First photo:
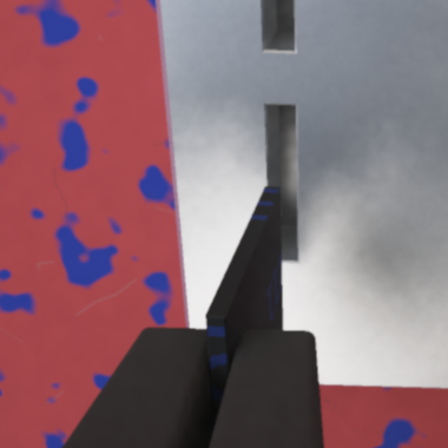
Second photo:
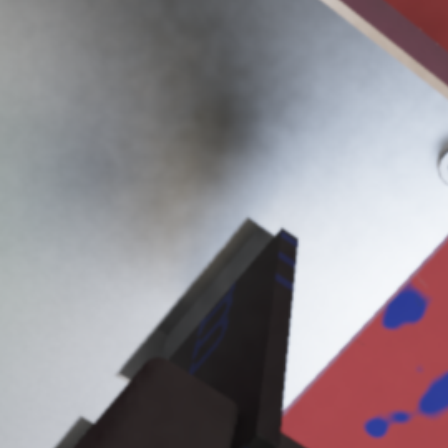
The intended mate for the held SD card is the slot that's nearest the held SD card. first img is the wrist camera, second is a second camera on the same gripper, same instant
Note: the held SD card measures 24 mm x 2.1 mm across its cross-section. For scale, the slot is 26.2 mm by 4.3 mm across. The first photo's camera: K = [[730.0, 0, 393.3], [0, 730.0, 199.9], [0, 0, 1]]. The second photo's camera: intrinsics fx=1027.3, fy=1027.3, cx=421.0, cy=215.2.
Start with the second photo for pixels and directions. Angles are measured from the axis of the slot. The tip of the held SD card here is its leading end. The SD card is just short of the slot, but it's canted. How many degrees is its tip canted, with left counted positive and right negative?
+2°
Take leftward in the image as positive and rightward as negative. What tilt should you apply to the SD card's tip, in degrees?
-2°
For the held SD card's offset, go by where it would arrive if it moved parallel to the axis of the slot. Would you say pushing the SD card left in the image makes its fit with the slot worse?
No
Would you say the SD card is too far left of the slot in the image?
No
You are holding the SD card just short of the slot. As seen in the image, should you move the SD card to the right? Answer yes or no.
No
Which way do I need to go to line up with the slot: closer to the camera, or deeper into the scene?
Deeper into the scene.
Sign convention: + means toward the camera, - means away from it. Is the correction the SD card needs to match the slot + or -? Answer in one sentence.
The correction is -.
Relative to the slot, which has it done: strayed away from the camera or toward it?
toward
